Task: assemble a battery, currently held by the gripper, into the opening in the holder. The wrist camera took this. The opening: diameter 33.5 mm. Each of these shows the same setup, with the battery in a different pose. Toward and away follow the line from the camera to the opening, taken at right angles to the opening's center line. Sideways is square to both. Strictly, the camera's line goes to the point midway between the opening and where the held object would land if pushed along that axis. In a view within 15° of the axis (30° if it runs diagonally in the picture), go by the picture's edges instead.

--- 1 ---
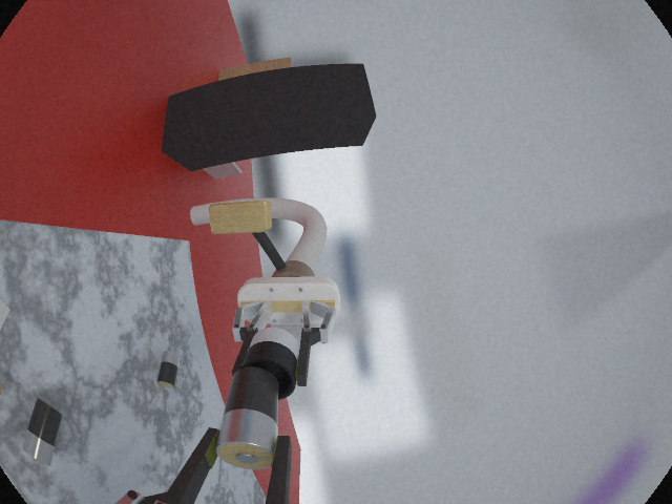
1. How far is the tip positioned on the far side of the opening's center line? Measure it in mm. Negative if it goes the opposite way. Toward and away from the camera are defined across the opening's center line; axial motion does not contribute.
3
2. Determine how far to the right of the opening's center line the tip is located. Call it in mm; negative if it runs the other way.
-7
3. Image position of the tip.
[255, 383]
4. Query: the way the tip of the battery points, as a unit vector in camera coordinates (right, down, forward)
[-0.16, -0.25, 0.96]

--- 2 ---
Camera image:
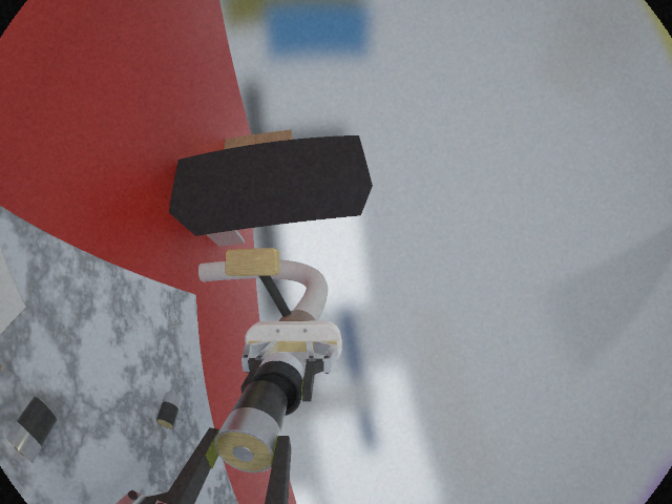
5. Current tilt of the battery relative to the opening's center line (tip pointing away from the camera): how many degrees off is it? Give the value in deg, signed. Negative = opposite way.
0
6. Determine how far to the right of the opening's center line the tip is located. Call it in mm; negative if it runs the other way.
-5
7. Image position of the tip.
[265, 399]
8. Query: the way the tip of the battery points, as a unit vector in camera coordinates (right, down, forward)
[-0.06, 0.06, 1.00]

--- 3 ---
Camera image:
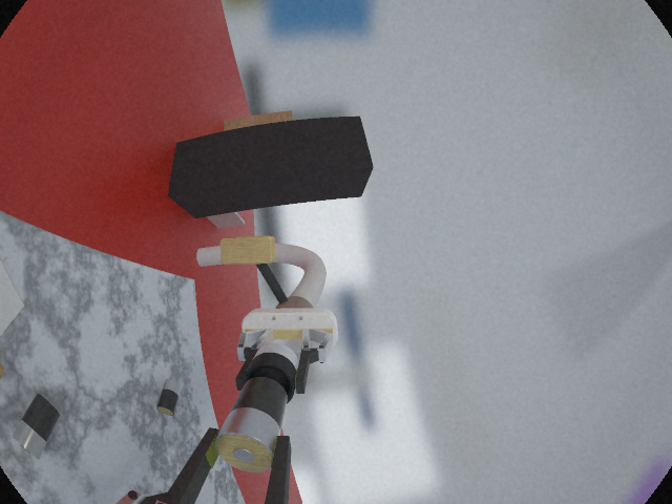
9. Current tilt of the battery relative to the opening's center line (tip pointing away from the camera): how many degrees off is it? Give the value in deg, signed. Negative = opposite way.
0
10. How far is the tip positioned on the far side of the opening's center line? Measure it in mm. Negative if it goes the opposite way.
0
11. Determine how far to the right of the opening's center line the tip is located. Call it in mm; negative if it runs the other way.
0
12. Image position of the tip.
[264, 395]
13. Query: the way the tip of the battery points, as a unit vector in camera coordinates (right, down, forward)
[-0.06, -0.02, 1.00]

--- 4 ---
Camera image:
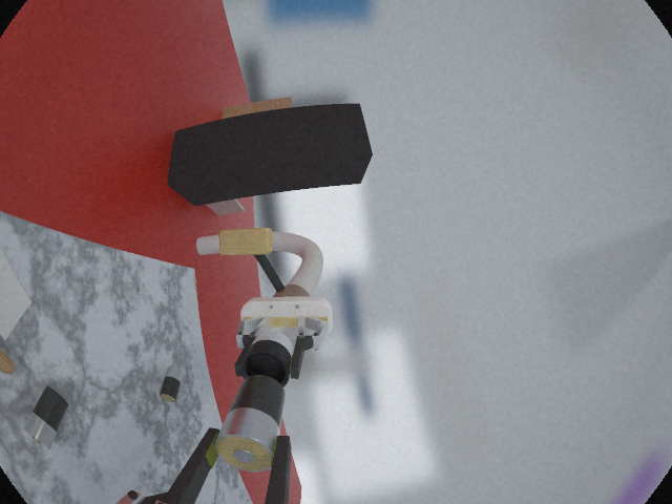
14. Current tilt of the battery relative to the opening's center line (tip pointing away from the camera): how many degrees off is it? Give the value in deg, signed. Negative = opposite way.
1
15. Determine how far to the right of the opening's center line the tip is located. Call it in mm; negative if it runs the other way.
4
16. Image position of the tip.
[262, 393]
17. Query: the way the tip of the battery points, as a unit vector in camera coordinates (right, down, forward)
[-0.08, -0.07, 0.99]

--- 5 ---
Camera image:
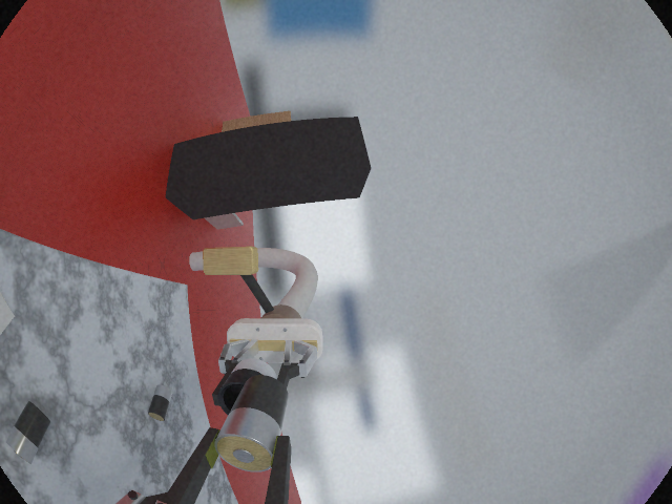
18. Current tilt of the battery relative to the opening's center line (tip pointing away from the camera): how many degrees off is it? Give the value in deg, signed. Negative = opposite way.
-3
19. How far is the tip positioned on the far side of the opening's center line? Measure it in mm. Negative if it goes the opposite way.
-21
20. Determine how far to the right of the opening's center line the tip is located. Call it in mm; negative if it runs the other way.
12
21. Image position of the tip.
[265, 393]
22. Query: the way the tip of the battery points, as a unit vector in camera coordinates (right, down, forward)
[-0.04, -0.06, 1.00]

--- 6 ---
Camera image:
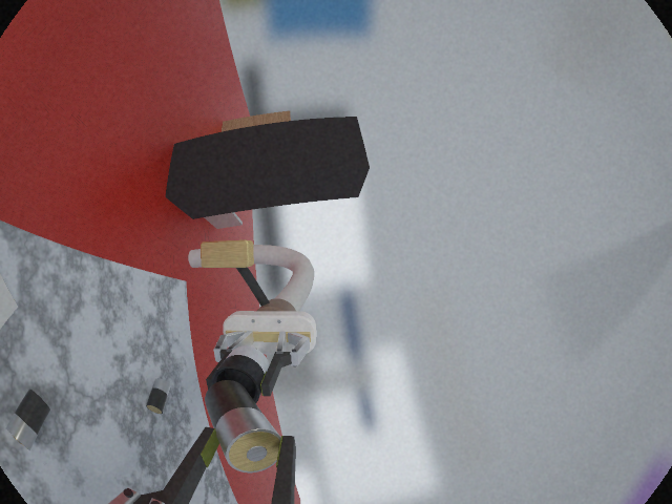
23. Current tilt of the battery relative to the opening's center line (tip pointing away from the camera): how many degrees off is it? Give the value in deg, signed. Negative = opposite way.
21
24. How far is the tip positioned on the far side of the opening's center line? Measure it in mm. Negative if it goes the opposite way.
-3
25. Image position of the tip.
[227, 399]
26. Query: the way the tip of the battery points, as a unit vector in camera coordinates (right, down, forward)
[-0.59, 0.02, 0.80]

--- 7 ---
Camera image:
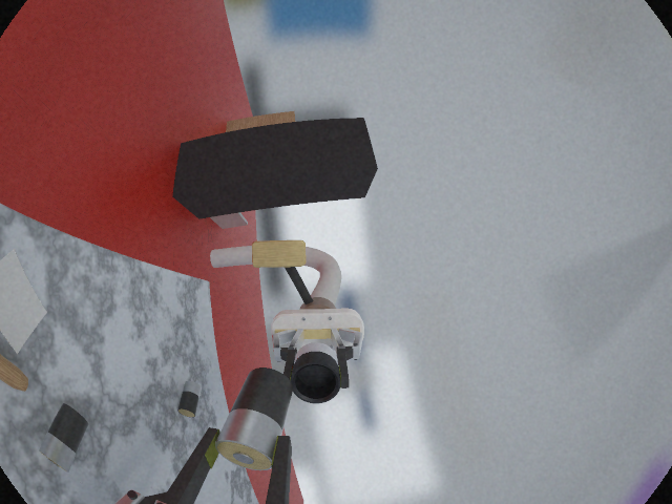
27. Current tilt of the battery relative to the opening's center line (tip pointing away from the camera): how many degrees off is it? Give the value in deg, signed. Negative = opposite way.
-14
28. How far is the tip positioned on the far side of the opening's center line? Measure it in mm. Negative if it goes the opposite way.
-9
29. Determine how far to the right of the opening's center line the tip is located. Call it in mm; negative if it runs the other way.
-33
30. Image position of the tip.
[269, 384]
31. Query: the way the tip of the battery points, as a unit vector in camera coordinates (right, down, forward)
[0.04, -0.25, 0.97]

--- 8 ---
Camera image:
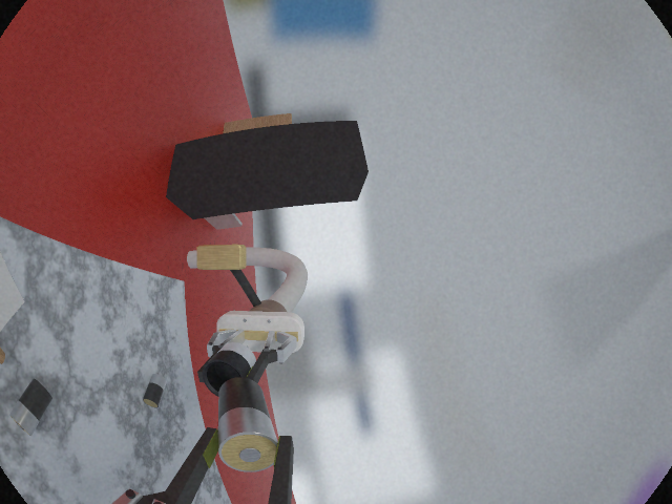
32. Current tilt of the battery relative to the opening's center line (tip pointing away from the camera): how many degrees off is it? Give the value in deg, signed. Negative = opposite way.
11
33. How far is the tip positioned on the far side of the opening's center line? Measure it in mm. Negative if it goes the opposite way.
-22
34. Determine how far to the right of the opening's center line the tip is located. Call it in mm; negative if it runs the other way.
19
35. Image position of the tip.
[241, 396]
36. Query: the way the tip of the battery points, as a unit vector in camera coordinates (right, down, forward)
[-0.39, -0.01, 0.92]
